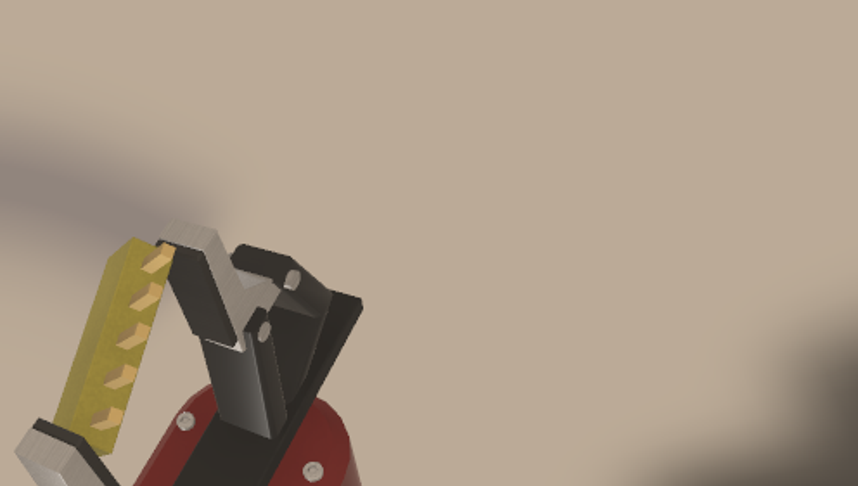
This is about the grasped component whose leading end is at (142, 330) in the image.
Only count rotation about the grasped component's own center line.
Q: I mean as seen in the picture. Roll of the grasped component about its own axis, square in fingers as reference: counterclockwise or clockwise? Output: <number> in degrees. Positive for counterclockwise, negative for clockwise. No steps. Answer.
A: 15

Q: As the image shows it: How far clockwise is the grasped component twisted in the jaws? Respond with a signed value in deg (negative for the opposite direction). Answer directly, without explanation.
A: -15
